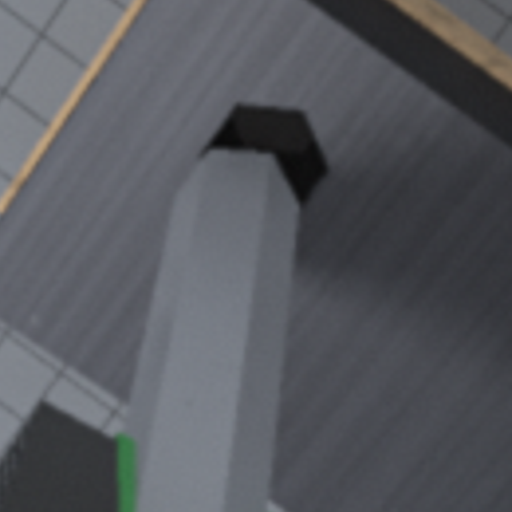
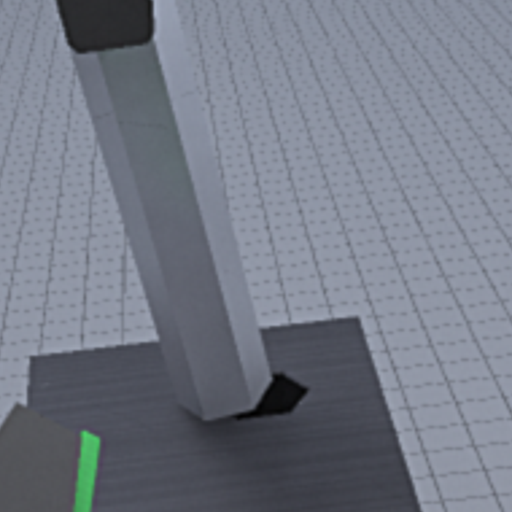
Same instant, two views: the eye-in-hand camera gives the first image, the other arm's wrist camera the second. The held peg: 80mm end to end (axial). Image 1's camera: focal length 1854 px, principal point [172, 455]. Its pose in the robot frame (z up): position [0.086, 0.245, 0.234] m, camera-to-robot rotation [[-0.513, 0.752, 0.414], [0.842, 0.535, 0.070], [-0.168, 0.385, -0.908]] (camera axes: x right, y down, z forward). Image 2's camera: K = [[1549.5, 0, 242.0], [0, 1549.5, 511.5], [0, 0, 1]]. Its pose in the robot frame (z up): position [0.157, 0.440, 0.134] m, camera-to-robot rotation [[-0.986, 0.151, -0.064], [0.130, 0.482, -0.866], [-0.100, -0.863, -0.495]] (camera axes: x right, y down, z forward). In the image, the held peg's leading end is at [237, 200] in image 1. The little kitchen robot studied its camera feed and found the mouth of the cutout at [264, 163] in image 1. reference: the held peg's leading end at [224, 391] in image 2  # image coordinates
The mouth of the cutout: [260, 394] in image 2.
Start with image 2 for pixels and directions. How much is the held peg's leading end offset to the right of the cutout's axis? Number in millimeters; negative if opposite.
-4.7

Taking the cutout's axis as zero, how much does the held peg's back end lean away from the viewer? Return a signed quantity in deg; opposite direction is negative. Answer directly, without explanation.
-6

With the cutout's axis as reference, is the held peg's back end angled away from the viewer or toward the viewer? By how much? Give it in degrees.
6° toward

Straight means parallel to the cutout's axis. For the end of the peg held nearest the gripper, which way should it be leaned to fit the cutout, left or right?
right

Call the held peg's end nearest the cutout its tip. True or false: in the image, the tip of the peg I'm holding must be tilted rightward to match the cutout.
False

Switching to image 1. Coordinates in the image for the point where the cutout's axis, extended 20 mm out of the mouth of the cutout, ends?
[250, 222]

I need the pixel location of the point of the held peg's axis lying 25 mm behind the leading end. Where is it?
[217, 320]

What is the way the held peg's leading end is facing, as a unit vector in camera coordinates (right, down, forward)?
[0.10, -0.57, 0.82]

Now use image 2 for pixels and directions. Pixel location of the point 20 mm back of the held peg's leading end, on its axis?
[189, 265]

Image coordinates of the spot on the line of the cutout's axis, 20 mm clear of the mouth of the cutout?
[246, 259]

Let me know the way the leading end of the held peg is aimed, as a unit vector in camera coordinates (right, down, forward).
[0.22, 0.75, 0.63]

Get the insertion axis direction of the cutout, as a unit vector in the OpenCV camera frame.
[0.09, 0.83, 0.56]

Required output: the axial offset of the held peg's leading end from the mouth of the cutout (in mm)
1.1

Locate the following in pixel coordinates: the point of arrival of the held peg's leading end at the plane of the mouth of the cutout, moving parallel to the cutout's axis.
[225, 398]

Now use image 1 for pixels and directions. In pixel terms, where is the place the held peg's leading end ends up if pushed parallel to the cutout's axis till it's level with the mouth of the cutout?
[238, 197]

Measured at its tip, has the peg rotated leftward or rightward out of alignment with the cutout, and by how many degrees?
Leftward, 2°
